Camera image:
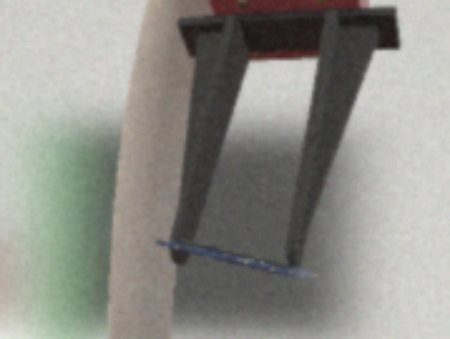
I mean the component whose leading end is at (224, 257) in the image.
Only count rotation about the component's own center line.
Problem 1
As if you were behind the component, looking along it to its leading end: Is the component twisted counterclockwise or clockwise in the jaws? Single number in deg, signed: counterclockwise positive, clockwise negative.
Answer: 12

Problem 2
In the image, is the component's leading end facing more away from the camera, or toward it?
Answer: toward

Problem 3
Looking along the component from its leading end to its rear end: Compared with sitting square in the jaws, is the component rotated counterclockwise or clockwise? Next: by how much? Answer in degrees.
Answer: 12° clockwise

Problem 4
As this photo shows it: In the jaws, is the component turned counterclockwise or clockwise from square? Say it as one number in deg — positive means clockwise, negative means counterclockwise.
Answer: 12
